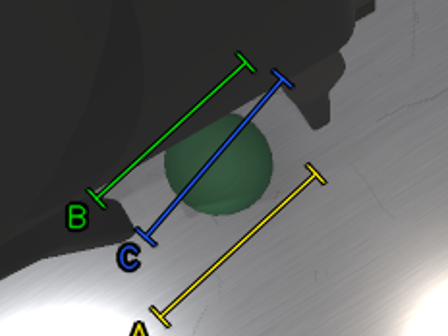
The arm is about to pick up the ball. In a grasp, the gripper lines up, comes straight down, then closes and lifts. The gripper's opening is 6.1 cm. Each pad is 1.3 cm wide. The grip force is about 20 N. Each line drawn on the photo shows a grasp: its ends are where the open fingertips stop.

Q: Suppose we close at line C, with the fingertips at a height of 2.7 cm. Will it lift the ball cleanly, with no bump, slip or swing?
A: No
